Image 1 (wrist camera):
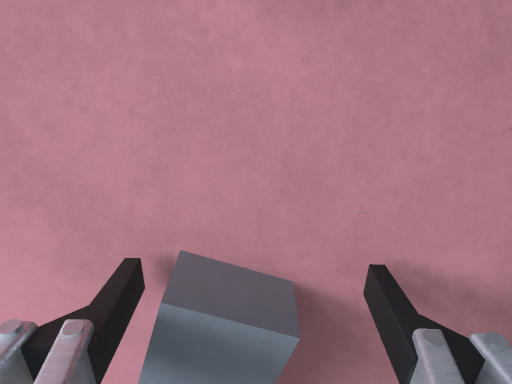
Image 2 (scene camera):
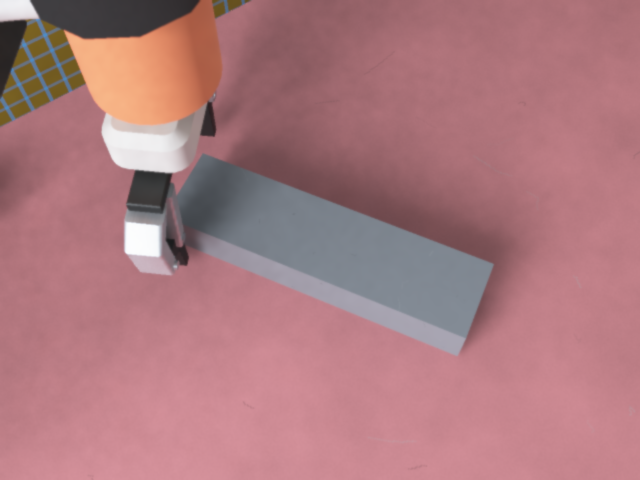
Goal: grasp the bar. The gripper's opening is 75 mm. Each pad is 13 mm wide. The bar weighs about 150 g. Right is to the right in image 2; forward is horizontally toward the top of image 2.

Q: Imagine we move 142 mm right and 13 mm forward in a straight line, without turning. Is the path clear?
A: No.
